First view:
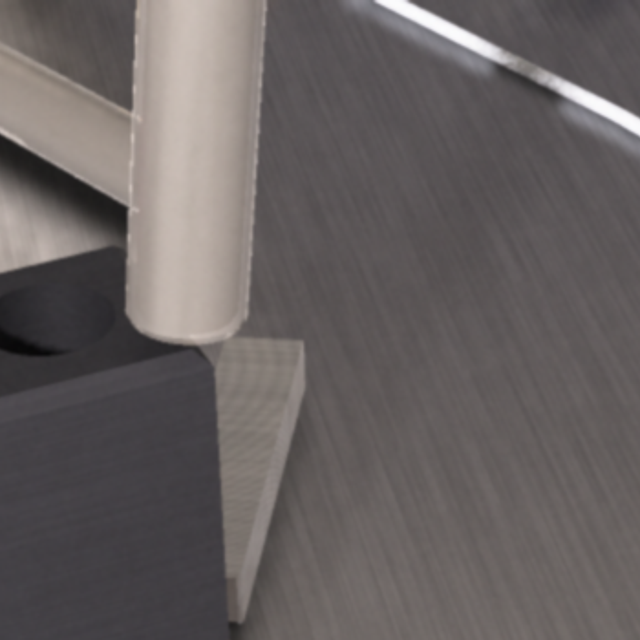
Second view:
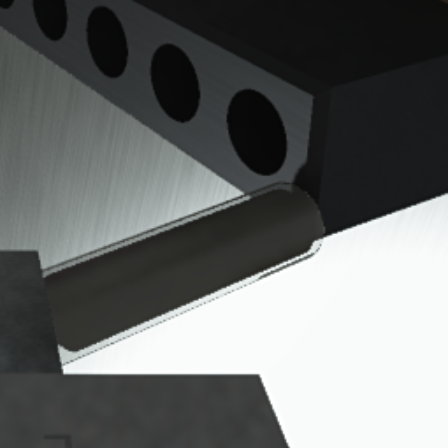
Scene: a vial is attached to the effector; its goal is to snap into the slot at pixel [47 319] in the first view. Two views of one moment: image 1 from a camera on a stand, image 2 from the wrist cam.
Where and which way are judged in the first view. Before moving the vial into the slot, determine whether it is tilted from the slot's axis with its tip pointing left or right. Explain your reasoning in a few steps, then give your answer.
Tip at [186, 320]
30 mm back along its center line: [198, 65]
If it were straight, that would be at [171, 76]
The difference has a component of 28.5 px right
At about 9.48 px/mm, that's 28.5 / 9.48 = 3.0 mm
Its back end leans asin(3.0 / 30) = 6° that way, so its tip points left
So: left
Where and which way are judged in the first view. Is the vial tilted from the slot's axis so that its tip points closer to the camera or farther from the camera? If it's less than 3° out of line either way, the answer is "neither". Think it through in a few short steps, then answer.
If it were straight, the vial would be seen about 58° from end-on
It's seen about 64° from end-on
Its back end leans 64 - 58 = 6° farther from the camera, so its tip points closer to the camera
So: closer
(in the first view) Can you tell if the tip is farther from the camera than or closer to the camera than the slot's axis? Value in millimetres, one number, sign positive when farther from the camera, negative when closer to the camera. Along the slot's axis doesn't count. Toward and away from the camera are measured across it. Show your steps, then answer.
The first view: tip at [186, 320], slot at [47, 319]
The second view: tip at [294, 219], slot at [255, 132]
Let g be the gap along the axis, d the offset away from the first view's camera, and s the offset to the right in the first view
s ≈ 15.5 mm
In the first view it looks -1.5 mm out along the axis: 0.85 g + 0.52 d - 0.01 s = -1.5
In the second view it looks -1.4 mm out along the axis: 0.8 g - 0.48 d - 0.37 s = -1.4
Solving: g = 2.0 mm, d = -5.8 mm
So: -5.8
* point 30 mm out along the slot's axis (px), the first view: [25, 80]
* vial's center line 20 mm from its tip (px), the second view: [209, 253]
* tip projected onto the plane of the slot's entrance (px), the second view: [303, 216]
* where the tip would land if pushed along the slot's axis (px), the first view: [187, 334]
